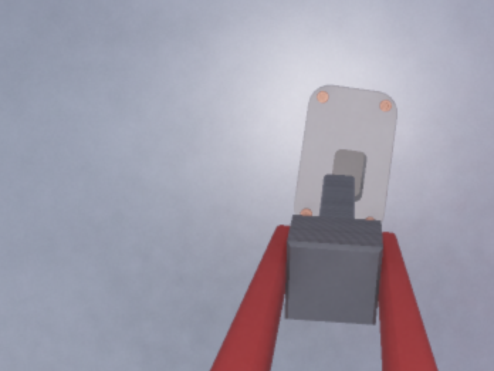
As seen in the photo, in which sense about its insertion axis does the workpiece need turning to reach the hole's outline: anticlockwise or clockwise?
clockwise
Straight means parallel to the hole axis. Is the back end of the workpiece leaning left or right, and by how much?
Left, 4°
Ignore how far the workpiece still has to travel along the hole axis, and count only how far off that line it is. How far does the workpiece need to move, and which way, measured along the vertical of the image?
3.5 mm toward the top
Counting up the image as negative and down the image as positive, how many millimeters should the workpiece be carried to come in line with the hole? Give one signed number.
-3.5 mm
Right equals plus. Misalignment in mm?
-5.1 mm
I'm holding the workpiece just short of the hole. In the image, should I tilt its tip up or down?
Down
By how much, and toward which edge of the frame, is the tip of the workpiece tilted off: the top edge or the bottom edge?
22° toward the top edge
